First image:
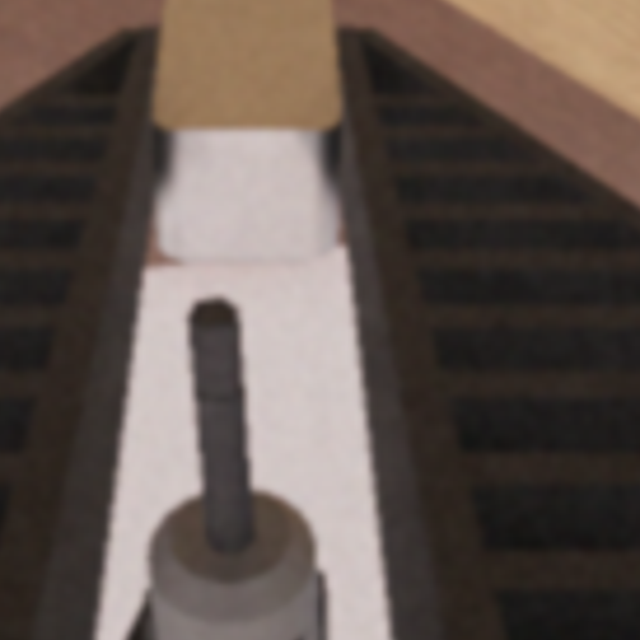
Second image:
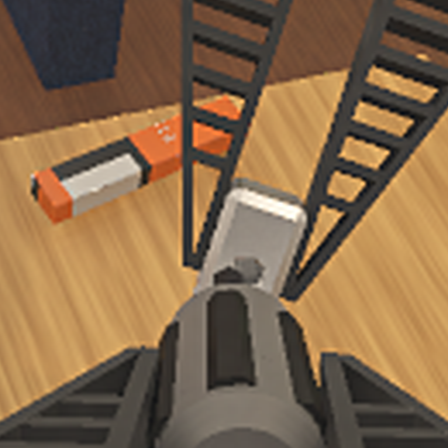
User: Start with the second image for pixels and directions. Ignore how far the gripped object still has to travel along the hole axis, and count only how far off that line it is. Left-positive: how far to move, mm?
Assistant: -3.4 mm
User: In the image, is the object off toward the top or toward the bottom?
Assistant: Top
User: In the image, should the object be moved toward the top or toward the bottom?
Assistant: Bottom
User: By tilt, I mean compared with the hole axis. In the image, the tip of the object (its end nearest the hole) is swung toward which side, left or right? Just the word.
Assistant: left
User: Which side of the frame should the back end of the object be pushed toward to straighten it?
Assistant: Left
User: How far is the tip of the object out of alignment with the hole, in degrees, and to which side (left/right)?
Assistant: 2 degrees, left
